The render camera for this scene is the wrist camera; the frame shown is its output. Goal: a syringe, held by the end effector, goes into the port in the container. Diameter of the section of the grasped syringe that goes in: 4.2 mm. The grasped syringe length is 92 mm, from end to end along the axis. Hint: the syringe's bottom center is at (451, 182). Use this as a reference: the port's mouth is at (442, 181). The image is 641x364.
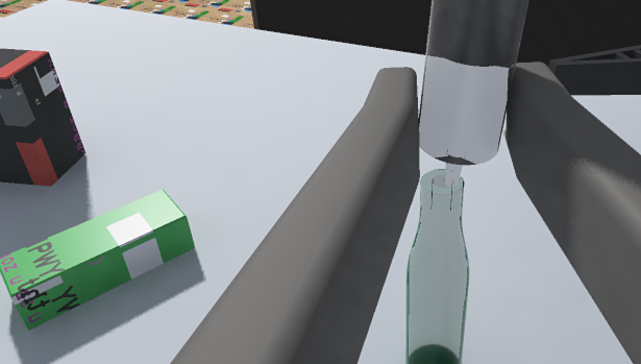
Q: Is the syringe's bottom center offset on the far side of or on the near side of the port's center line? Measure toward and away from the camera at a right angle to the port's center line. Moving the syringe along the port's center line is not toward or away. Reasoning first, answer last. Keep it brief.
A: Bottom at (451, 182), port at (442, 181)
Gap along the axis ≈ 2.6 mm
Pushed straight in, it lands at (450, 191)
Its miss has a component of 9.5 px to the near side
Scale that way ≈ 2.56 px/mm
Offset = 9.5 / 2.56 = 3.7 mm
Final answer: Near side
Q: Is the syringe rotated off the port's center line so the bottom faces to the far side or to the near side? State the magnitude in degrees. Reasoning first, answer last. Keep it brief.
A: Bottom at (451, 182)
30 mm back along its center line: (469, 68)
If it were straight, that would be at (458, 68)
The difference has a component of 1.7 px to the far side
At about 2.13 px/mm, that's 1.7 / 2.13 = 0.8 mm
Its back end leans asin(0.8 / 30) = 2° that way, so its bottom points to the near side
Final answer: Near side, 2°
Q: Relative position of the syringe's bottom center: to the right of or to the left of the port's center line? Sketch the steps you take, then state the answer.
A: Bottom at (451, 182), port at (442, 181)
Gap along the axis ≈ 2.6 mm
Pushed straight in, it lands at (450, 191)
Its miss has a component of 8.8 px right
Scale that way ≈ 4.12 px/mm
Offset = 8.8 / 4.12 = 2.1 mm
Final answer: Right
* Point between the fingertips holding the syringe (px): (462, 107)
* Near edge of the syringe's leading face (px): (451, 186)
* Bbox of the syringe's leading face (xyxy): [444, 178, 458, 186]
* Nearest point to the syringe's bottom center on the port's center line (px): (442, 172)
